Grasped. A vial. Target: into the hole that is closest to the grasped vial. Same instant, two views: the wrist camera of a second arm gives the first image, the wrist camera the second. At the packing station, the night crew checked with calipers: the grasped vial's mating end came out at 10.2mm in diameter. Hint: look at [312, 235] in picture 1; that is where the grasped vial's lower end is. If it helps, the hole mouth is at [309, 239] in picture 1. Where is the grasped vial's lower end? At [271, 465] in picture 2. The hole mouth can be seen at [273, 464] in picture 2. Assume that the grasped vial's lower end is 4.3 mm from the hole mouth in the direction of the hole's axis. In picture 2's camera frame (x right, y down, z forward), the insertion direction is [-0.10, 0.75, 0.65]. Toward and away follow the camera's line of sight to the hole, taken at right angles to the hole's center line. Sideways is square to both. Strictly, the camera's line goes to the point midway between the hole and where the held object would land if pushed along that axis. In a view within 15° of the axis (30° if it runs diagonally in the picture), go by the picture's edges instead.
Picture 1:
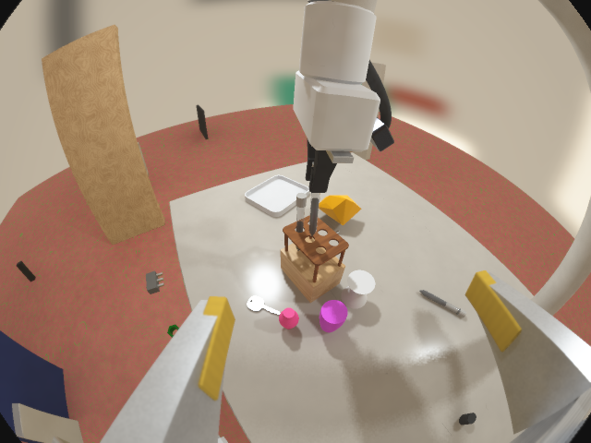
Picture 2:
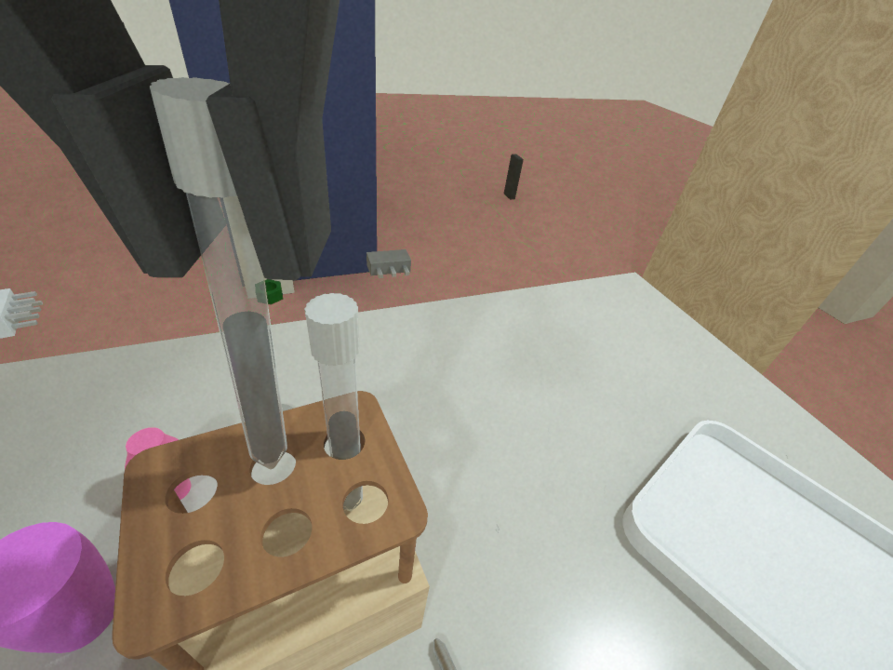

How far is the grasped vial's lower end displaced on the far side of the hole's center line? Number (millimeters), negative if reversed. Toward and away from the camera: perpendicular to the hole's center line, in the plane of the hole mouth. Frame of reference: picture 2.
-3

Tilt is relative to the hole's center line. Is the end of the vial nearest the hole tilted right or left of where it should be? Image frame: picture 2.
left

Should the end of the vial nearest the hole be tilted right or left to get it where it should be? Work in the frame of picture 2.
right

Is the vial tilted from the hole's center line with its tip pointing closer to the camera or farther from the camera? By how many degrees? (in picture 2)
Farther, 2°

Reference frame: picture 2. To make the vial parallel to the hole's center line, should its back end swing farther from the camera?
Yes
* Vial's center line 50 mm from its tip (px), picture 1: [314, 203]
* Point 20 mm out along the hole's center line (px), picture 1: [311, 227]
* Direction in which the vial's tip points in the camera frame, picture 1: [-0.02, 0.79, 0.62]
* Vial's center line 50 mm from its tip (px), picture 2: [248, 343]
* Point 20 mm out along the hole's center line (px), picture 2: [261, 425]
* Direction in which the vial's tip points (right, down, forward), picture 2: [-0.16, 0.75, 0.65]
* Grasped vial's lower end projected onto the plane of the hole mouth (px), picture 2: [273, 473]
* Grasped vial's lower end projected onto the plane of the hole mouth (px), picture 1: [311, 238]

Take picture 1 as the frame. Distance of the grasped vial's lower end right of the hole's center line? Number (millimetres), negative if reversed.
2

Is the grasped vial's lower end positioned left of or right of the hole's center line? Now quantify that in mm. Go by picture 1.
Right, 2 mm
